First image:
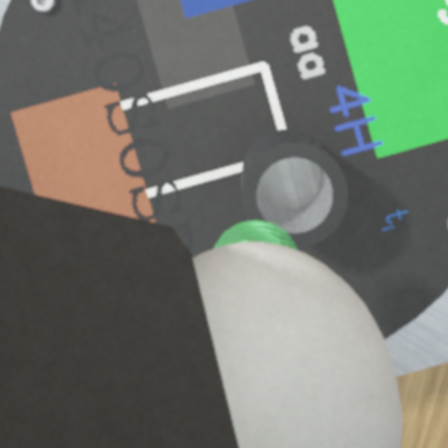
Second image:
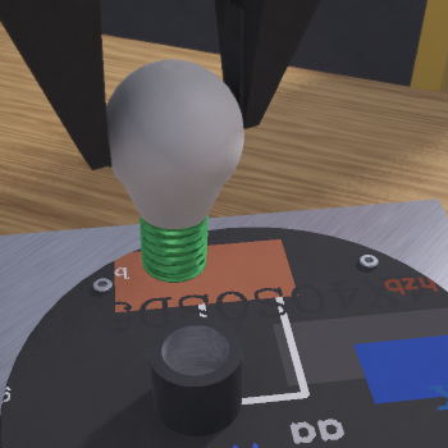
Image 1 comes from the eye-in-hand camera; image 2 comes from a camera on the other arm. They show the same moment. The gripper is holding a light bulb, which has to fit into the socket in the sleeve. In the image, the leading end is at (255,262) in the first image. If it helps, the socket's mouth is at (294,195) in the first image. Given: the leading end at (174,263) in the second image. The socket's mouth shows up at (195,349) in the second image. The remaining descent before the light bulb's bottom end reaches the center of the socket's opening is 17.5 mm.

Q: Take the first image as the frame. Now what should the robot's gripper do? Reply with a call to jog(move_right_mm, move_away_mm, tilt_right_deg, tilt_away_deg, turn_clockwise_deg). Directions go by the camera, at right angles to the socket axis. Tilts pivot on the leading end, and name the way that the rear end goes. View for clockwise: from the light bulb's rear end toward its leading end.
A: jog(9.1, -3.7, 1, 3, 0)
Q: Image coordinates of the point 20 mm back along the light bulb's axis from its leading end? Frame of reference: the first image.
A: (254,332)
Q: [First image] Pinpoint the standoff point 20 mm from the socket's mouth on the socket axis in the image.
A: (309,234)
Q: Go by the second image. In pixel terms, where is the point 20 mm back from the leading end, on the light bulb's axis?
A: (173,182)
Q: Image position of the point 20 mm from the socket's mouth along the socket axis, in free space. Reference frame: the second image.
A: (192,282)
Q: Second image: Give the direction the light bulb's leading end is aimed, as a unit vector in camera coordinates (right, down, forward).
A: [-0.03, 0.73, 0.68]
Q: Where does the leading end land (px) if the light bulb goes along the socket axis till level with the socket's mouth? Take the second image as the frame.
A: (178,321)
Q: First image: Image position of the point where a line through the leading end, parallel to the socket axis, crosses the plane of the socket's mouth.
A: (253,223)
